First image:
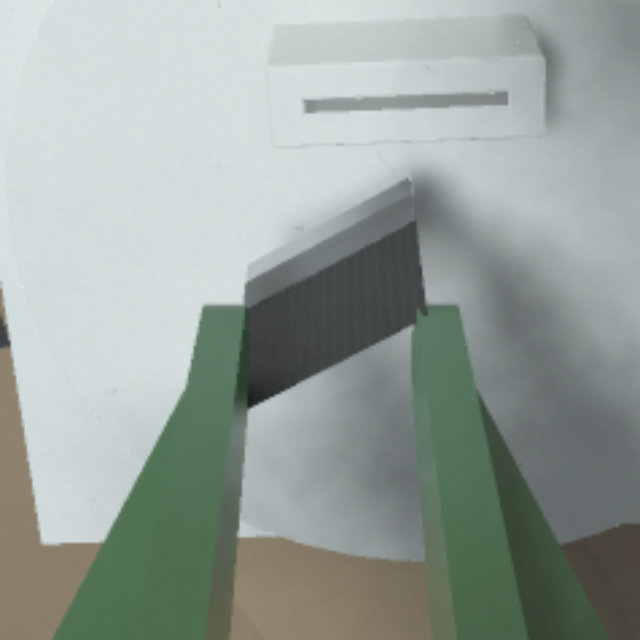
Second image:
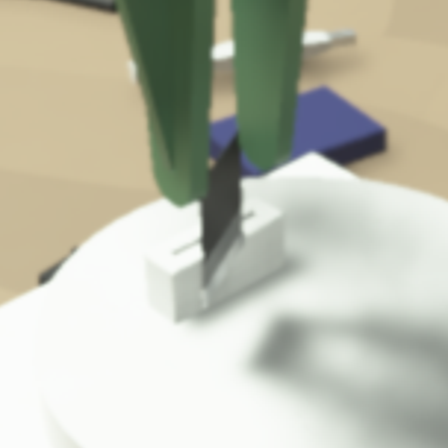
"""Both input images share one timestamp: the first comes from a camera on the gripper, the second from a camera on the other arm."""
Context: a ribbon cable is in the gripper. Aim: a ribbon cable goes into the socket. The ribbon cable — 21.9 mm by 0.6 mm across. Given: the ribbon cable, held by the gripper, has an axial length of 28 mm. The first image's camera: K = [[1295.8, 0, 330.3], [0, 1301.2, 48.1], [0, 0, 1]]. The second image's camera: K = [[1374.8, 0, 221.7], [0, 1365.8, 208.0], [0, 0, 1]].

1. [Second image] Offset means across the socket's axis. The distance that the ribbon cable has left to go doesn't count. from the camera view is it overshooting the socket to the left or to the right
to the right
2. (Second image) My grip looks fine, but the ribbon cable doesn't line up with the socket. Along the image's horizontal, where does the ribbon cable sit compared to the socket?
To the right of it.
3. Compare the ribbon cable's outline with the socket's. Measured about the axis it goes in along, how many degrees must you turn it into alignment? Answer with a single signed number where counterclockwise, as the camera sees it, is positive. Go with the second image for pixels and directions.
-28.7 degrees
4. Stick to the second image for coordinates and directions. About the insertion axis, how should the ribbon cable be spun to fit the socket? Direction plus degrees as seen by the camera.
CW 28.7°
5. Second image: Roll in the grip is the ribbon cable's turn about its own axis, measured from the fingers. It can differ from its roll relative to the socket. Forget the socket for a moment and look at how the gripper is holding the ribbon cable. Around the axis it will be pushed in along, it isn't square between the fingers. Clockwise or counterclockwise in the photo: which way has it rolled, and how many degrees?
counterclockwise, 31.3 degrees
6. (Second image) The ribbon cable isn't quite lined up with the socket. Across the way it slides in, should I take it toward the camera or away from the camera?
away
